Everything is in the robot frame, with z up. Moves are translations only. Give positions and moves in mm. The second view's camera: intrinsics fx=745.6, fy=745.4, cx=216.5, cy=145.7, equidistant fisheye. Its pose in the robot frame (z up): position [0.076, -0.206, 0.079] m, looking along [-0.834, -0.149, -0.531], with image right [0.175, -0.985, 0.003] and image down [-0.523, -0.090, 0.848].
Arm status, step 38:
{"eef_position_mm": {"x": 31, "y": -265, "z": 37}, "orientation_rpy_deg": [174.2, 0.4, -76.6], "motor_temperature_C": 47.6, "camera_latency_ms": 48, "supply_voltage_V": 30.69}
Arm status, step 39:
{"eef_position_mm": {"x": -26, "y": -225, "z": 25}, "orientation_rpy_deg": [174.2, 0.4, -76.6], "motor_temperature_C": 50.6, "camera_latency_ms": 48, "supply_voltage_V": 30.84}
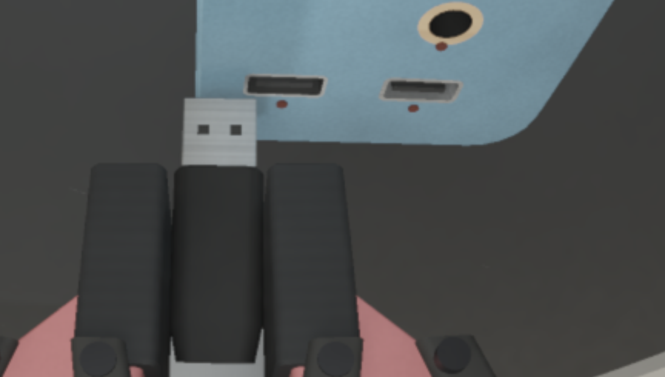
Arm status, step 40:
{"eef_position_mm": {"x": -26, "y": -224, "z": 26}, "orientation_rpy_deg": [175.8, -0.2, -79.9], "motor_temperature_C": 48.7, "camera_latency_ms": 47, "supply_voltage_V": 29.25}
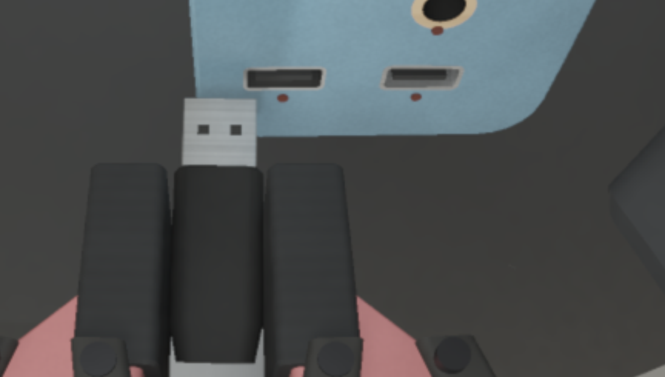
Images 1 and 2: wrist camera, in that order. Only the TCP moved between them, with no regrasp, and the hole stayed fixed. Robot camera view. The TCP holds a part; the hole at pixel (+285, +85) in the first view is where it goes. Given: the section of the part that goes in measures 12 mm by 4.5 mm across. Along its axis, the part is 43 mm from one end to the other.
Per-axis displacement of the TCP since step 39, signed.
{"x": 0, "y": 1, "z": 1}
